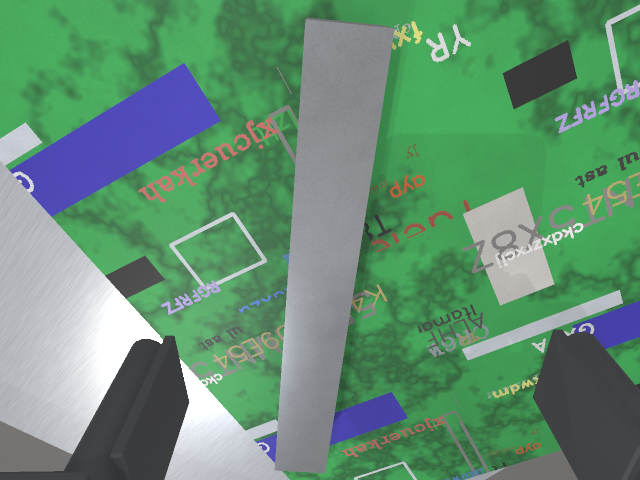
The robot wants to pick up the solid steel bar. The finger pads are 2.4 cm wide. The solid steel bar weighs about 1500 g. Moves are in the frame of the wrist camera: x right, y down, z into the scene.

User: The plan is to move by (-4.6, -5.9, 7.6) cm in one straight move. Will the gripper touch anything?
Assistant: Yes

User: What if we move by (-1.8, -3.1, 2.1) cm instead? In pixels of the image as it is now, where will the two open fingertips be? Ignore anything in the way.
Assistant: (147, 247) and (448, 243)

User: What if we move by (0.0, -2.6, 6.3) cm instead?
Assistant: (231, 259) and (462, 255)

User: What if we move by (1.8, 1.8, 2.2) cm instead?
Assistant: (262, 406) and (561, 402)

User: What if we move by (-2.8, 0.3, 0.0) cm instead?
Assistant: (74, 381) and (432, 376)
